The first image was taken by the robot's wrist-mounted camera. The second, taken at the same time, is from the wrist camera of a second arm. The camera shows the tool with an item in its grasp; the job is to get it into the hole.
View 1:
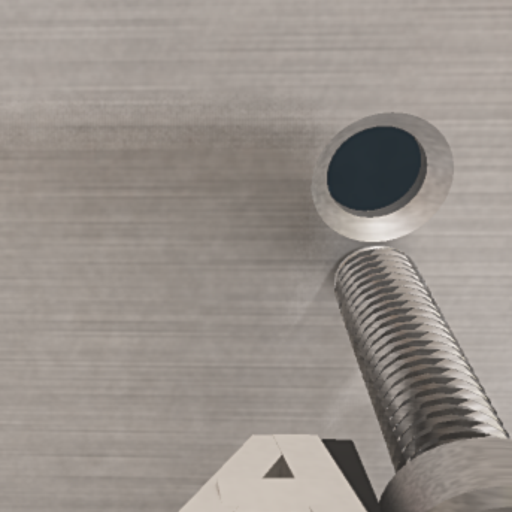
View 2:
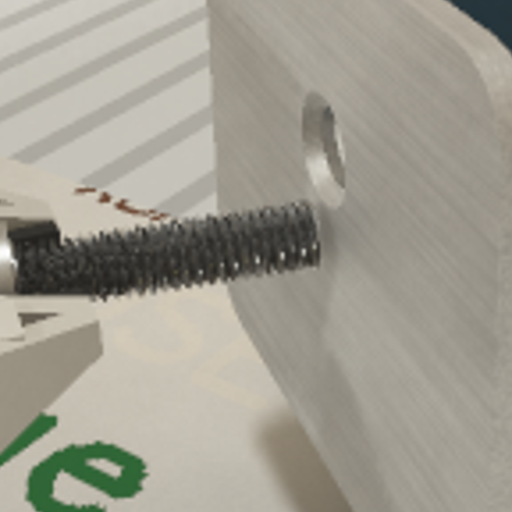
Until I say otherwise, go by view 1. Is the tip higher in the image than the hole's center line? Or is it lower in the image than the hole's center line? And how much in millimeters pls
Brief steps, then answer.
Tip at (374, 280), hole at (382, 179)
Gap along the axis ≈ 1.3 mm
Pushed straight in, it lands at (370, 274)
Its miss has a component of 96.2 px toward the bottom of the picture
Scale that way ≈ 9.69 px/mm
Offset = 96.2 / 9.69 = 9.9 mm
=> 9.9 mm lower
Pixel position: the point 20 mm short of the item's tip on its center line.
(427, 400)
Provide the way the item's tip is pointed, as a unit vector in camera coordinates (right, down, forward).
[0.14, -0.42, 0.90]
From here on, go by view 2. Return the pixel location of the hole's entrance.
(322, 149)
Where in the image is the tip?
(313, 233)
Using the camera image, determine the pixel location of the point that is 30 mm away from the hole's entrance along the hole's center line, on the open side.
(46, 201)
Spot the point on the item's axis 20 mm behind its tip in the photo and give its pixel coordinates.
(133, 261)
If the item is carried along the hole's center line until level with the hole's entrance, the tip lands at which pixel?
(325, 231)
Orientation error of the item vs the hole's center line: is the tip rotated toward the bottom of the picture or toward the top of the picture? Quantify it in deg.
3° down
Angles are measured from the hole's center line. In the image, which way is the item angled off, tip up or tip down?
Tip down
